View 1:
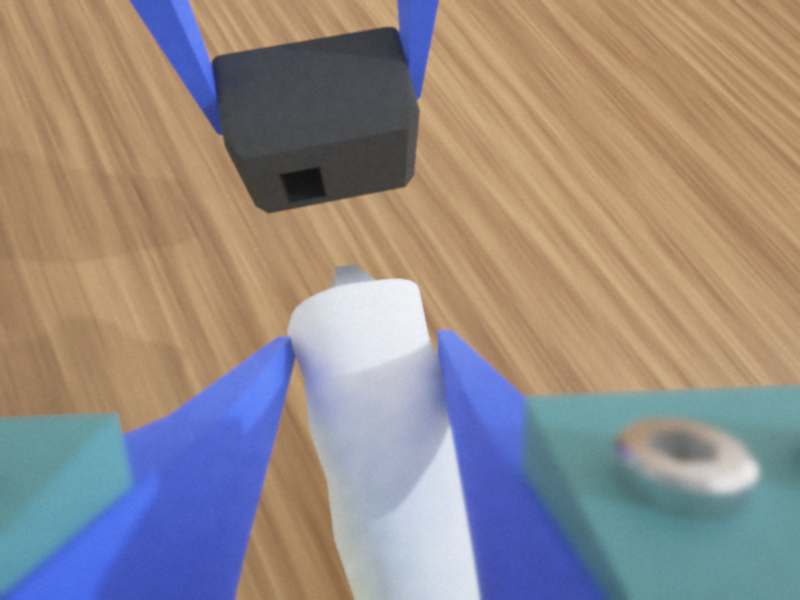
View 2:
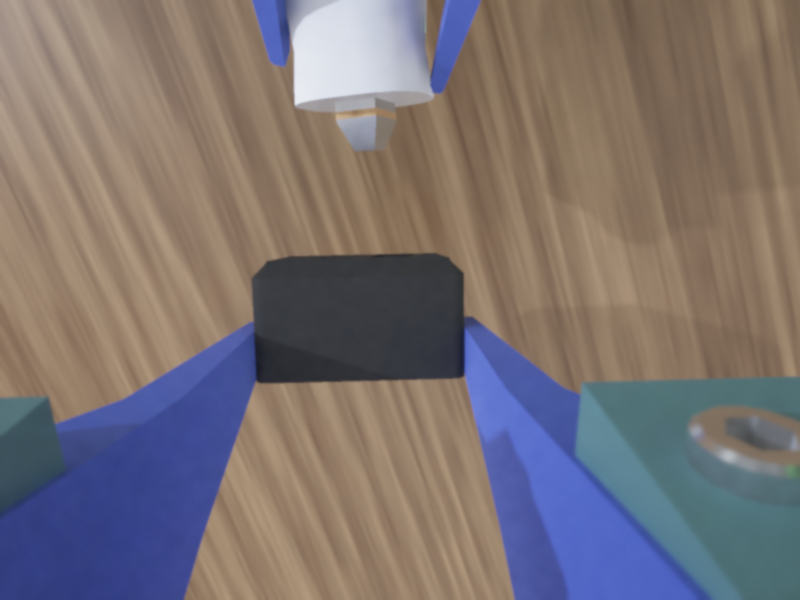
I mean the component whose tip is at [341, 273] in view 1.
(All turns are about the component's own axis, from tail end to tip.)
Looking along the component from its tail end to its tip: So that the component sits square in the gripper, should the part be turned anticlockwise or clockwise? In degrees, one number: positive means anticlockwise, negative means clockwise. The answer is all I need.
17
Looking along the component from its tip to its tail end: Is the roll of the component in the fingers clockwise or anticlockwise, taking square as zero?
Anticlockwise
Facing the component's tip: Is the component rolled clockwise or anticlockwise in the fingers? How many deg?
Anticlockwise, 17°
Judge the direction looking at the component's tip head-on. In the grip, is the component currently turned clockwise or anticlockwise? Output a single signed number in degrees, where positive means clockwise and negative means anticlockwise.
-17
